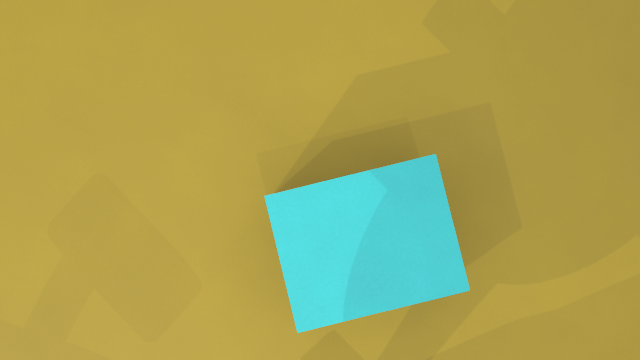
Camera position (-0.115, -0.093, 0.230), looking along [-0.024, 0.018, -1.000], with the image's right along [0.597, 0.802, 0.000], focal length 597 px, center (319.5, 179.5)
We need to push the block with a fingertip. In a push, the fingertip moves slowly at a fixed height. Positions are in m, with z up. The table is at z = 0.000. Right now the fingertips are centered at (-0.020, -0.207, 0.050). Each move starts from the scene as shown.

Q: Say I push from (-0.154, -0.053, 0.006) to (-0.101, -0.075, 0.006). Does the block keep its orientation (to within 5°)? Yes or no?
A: No

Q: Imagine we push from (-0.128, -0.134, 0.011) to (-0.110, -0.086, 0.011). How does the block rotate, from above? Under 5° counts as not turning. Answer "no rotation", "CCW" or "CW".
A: CW

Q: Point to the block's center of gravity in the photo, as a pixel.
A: (363, 239)
